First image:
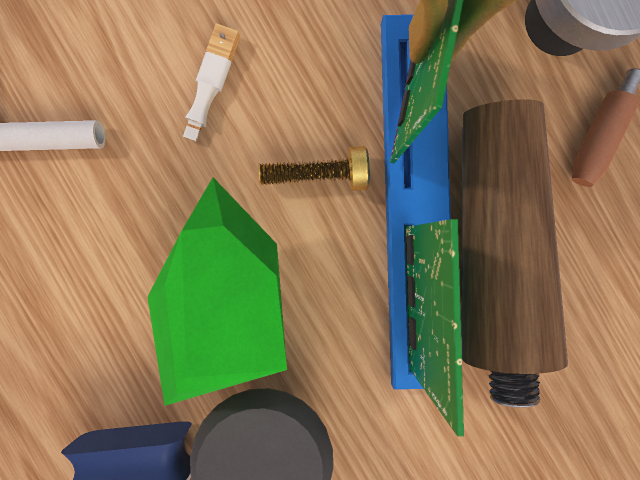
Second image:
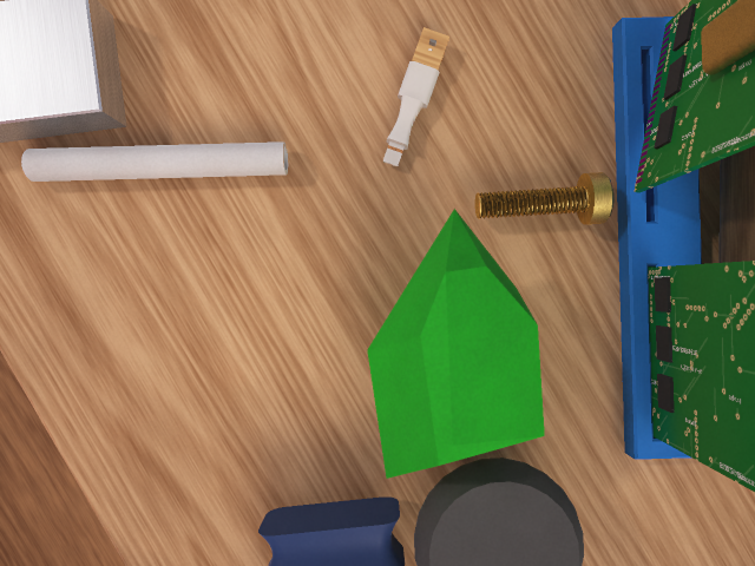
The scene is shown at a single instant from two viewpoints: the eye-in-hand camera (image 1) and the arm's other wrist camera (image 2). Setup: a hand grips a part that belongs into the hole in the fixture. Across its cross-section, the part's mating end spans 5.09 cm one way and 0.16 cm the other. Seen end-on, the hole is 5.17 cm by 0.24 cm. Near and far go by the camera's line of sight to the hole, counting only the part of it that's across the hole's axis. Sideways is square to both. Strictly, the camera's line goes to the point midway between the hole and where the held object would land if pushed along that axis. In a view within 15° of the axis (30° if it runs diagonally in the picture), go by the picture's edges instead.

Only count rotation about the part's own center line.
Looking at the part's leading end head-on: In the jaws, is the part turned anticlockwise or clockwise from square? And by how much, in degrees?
13° anticlockwise

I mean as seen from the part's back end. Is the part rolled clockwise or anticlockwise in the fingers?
clockwise

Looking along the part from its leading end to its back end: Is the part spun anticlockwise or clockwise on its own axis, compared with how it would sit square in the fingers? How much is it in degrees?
13° anticlockwise

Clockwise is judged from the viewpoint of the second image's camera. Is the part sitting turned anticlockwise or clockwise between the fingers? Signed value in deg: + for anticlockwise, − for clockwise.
-13
